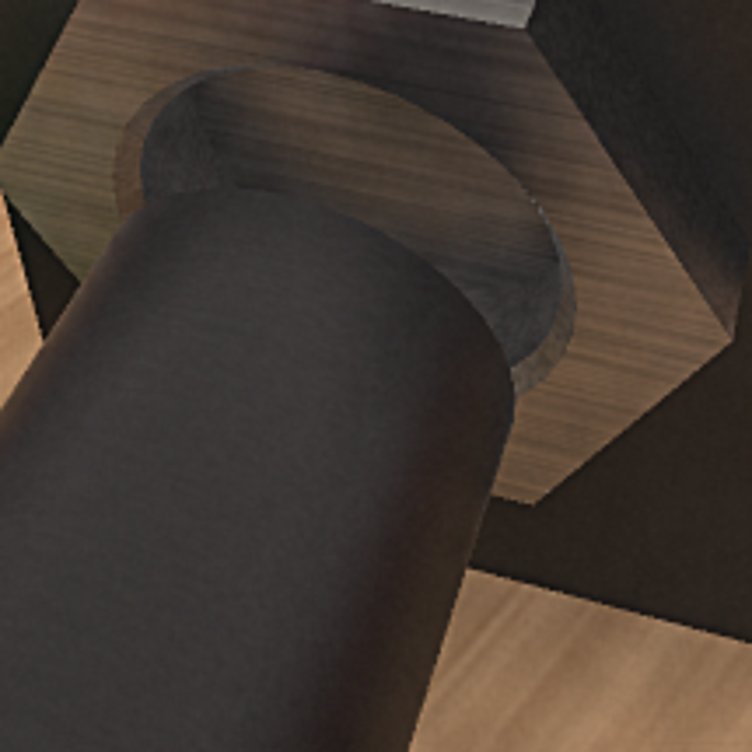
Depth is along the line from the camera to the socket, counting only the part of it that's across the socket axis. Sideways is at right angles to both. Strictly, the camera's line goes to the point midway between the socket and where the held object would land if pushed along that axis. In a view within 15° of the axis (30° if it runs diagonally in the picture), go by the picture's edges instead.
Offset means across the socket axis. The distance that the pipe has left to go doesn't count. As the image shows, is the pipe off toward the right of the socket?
Yes
